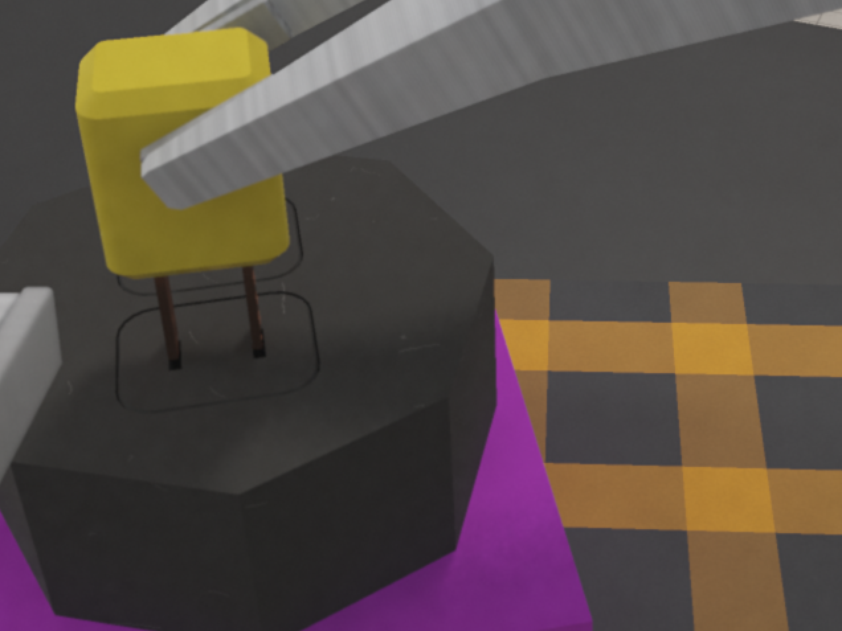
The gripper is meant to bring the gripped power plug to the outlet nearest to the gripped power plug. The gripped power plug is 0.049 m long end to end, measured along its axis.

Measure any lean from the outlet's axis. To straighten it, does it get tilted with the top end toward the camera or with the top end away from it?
Top toward
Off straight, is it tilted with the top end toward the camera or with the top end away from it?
Top away
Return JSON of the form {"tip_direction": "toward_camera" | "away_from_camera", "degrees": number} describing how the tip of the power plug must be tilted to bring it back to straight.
{"tip_direction": "away_from_camera", "degrees": 2}
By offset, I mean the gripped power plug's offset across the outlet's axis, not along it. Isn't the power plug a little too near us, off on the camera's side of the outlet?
No
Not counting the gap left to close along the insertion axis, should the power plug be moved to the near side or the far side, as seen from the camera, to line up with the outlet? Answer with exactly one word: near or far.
near
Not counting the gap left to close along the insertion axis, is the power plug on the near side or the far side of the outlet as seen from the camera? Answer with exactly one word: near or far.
far
